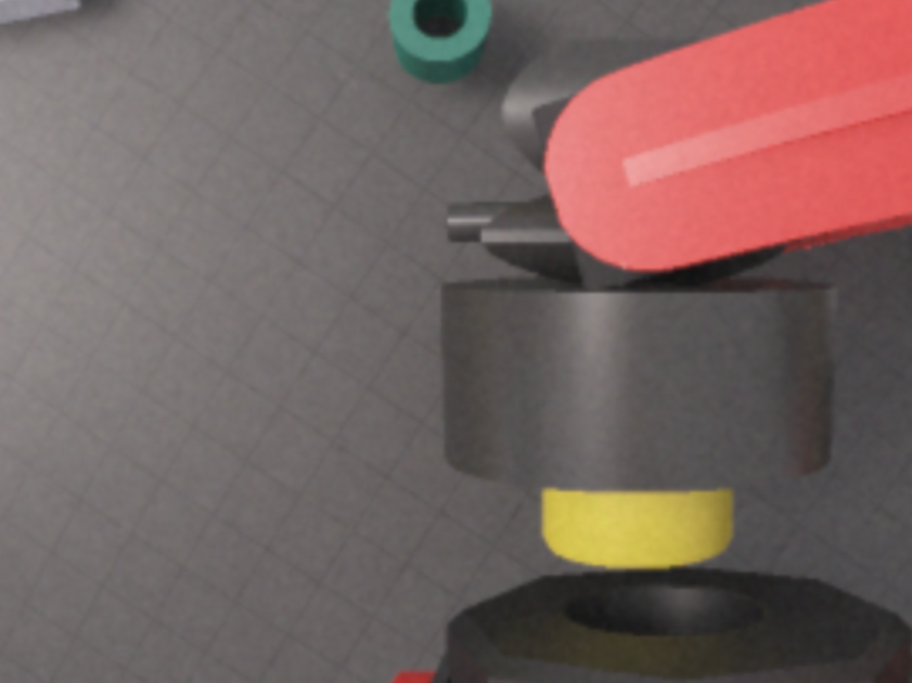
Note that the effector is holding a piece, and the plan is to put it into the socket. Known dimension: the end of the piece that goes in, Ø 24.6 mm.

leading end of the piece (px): [638, 542]
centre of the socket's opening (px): [663, 608]
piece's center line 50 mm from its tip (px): [639, 154]
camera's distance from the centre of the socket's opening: 14.7 cm
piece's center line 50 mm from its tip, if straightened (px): [642, 156]
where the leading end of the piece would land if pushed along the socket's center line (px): [637, 591]
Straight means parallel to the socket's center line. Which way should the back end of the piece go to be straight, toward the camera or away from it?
Away from the camera, by 4°.
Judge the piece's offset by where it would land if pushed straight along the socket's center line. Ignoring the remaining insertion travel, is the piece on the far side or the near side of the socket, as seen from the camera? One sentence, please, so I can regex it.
It is on the far side.
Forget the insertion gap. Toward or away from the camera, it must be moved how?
Toward the camera
